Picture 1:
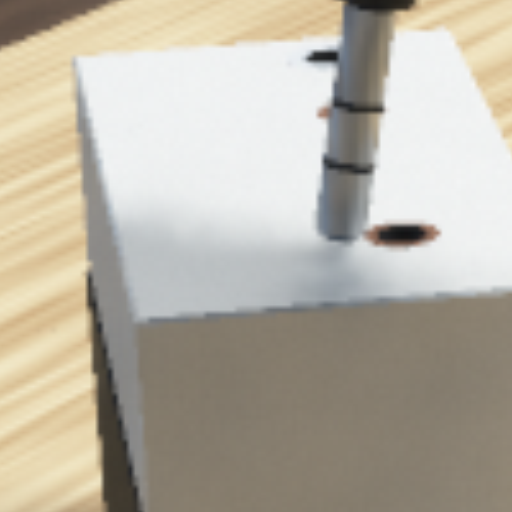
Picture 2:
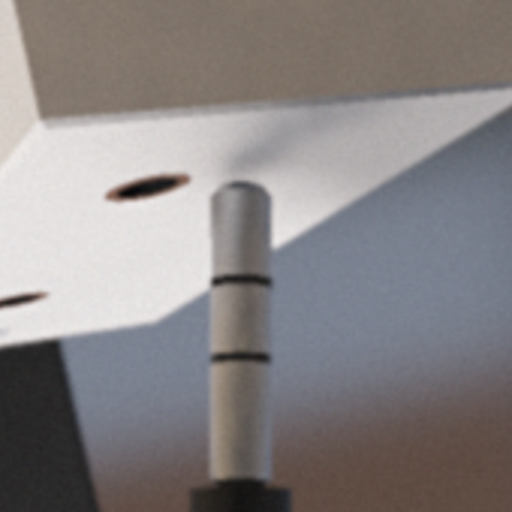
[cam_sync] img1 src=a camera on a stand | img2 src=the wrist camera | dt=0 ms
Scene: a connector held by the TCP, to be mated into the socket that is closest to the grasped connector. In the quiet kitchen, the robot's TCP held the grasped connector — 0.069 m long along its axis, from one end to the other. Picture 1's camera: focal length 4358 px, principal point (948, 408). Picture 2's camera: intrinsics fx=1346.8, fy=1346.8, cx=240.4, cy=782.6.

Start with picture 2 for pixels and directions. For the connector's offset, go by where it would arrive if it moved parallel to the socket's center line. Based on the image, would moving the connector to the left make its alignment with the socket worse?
No

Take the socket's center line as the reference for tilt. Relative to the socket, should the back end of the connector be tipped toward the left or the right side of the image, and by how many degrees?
Toward the right side, 12.1 degrees

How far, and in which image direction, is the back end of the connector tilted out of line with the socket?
12.1° to the left
